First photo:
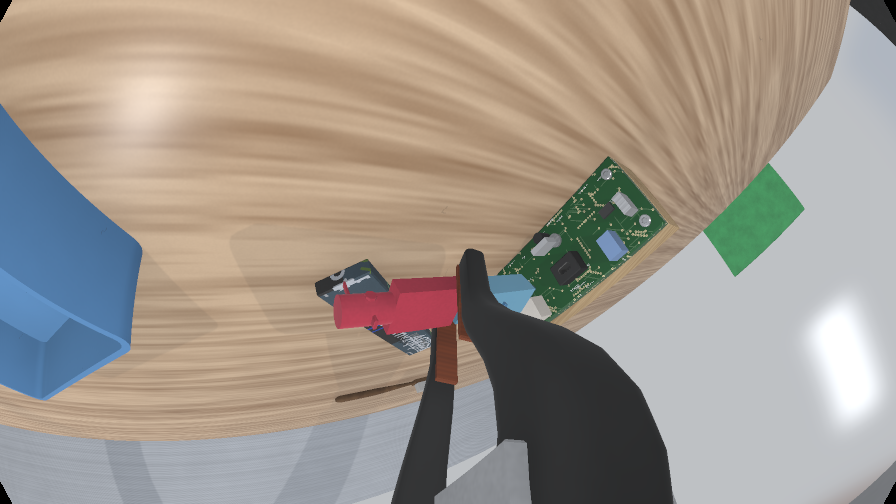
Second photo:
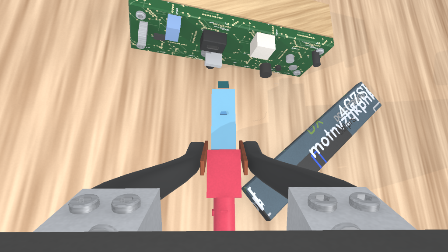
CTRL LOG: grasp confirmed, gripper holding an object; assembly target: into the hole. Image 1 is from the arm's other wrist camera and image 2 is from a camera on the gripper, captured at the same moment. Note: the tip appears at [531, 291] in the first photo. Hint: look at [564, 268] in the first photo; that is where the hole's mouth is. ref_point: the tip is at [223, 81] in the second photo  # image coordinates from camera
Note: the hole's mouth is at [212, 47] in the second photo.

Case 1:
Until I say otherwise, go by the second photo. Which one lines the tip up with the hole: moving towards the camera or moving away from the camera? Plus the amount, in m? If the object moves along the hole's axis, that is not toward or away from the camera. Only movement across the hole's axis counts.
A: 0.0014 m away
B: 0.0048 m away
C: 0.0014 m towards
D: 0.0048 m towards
B
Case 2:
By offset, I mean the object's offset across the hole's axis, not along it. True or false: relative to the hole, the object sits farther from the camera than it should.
False
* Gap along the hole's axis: 0.0223 m
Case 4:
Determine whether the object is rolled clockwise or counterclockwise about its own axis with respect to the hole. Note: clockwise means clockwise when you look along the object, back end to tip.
Counterclockwise
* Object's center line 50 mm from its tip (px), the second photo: [224, 190]
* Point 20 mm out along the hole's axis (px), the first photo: [535, 270]
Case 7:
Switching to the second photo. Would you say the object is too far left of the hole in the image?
No
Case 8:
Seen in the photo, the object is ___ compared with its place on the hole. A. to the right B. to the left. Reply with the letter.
A
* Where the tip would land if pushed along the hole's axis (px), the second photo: [223, 42]
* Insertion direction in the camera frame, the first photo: [0.79, 0.00, 0.61]
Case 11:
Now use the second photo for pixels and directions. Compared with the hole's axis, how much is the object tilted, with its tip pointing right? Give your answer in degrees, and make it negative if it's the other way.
-1
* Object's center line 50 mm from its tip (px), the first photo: [399, 307]
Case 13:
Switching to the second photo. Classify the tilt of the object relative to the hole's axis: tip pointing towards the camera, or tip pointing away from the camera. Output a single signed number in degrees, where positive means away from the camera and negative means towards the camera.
-2
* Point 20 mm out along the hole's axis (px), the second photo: [211, 82]
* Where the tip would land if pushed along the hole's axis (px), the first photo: [565, 286]
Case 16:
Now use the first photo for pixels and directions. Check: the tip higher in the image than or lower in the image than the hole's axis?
Lower
